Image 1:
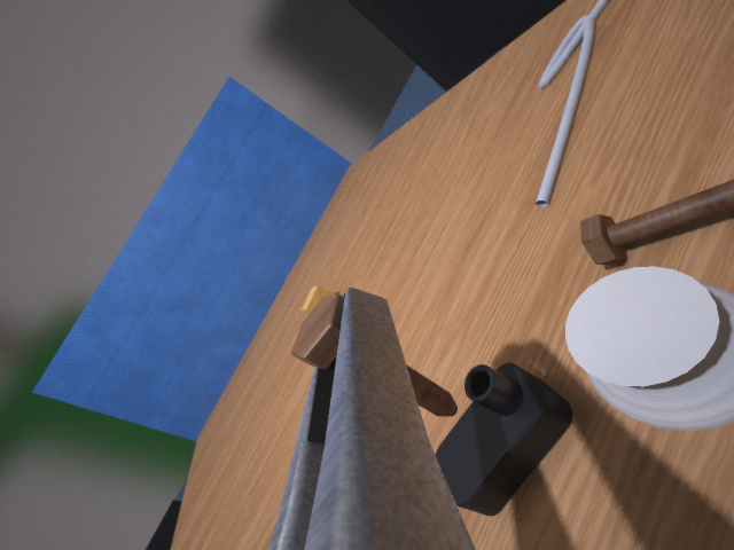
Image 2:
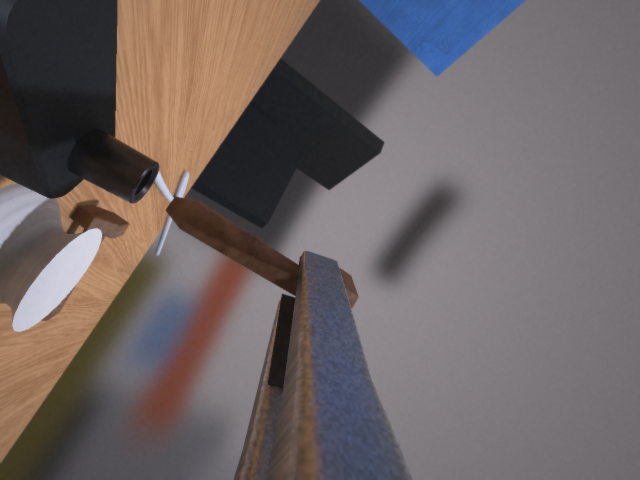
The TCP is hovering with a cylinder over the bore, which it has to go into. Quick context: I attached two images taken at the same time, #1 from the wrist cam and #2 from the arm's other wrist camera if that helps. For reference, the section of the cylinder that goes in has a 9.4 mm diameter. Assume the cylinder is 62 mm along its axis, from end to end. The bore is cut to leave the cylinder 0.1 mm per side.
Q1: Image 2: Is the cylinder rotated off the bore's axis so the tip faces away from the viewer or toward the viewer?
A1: Toward
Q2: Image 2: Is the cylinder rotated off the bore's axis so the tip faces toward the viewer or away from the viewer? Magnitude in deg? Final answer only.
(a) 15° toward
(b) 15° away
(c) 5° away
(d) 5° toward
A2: d
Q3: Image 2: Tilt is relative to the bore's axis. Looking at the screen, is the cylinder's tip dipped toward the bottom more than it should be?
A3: No
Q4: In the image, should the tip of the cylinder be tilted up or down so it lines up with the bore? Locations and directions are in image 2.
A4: down
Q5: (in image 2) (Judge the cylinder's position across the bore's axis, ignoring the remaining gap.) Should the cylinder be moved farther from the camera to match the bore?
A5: Yes
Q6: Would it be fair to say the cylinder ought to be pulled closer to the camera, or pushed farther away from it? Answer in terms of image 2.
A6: pushed
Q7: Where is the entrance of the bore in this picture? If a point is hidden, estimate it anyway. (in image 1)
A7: [478, 382]
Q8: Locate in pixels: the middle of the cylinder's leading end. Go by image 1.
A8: [452, 409]
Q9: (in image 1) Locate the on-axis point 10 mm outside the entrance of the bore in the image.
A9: [459, 372]
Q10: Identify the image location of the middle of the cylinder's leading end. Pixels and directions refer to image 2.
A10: [170, 203]
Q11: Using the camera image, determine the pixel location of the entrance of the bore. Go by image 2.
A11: [146, 183]
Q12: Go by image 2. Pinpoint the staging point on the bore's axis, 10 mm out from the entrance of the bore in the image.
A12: [177, 201]
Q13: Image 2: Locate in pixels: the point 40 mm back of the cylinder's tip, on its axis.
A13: [287, 274]
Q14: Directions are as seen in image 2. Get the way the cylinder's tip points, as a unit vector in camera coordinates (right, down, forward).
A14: [-0.75, -0.53, -0.39]
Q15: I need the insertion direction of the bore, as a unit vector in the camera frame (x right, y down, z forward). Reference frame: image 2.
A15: [-0.81, -0.49, -0.32]
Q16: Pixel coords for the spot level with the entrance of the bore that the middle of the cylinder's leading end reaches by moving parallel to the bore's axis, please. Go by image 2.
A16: [130, 181]
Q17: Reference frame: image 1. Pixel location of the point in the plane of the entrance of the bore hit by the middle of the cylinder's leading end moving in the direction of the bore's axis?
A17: [473, 419]
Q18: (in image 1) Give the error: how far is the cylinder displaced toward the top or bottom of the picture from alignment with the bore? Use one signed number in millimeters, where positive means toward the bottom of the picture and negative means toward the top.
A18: +13 mm
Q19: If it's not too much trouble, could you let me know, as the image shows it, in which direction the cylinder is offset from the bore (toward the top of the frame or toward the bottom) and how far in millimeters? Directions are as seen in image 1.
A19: Toward the bottom of the frame, 13 mm
